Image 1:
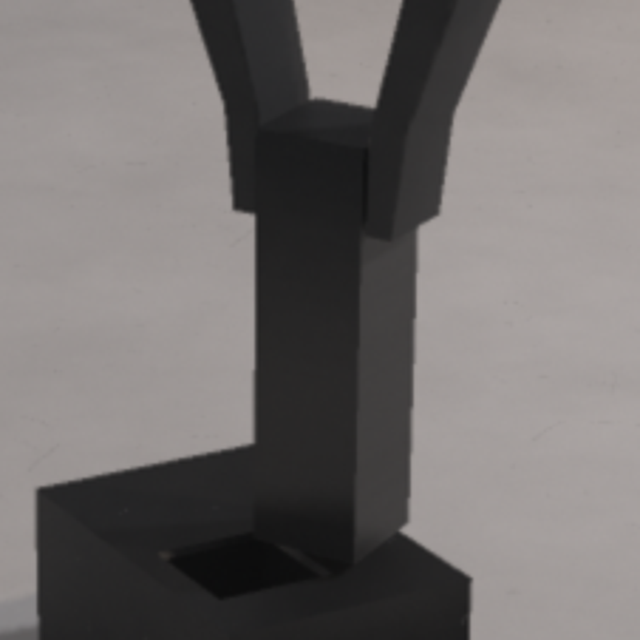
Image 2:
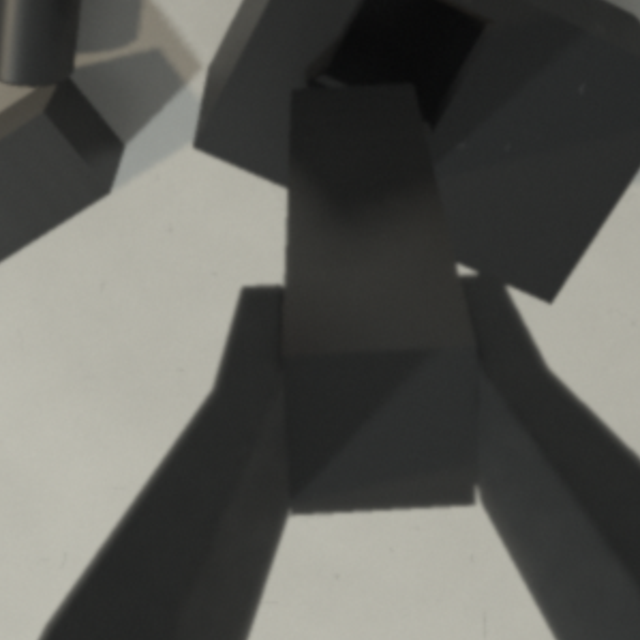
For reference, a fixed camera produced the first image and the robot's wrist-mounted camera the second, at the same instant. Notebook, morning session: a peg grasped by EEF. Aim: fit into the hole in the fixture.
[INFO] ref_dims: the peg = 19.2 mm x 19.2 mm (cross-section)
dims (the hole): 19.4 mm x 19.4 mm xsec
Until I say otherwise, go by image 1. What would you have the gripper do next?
Roll the peg 29.2° clockwise, as seen from its tail end. Shift the peg 14.6 mm to the left and 7.9 mm nearer to the camera. Then slide it straight in.

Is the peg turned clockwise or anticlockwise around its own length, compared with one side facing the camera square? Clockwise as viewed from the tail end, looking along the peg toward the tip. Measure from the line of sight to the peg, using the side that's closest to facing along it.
clockwise
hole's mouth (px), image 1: x=243, y=563
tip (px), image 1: x=331, y=530
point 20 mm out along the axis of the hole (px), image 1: x=244, y=450
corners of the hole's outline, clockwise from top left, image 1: x=164, y=553, x=264, y=531, x=324, y=573, x=221, y=596
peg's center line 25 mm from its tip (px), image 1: x=334, y=391
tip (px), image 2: x=353, y=142
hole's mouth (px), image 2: x=405, y=51
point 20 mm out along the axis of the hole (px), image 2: x=418, y=102
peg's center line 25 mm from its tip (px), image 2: x=361, y=217
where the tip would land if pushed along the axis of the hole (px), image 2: x=353, y=134
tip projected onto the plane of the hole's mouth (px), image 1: x=331, y=545
